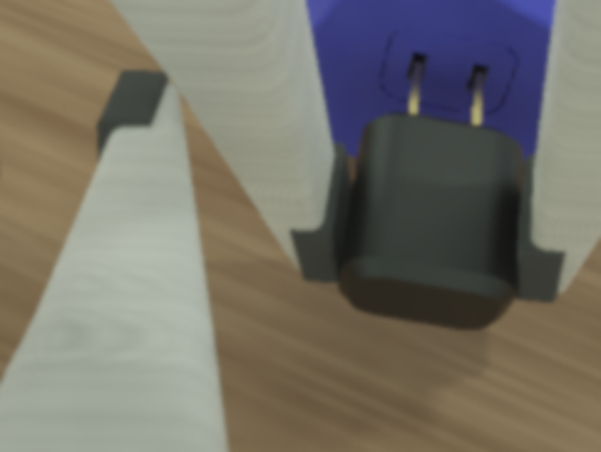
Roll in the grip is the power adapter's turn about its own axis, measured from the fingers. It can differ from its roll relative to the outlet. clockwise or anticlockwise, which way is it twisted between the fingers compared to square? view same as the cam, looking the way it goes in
clockwise
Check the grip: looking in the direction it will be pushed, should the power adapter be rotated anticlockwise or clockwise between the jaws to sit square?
It should be rotated anticlockwise between the jaws.
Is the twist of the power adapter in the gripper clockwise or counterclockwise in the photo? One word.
clockwise
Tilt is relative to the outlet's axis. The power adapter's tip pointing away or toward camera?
toward
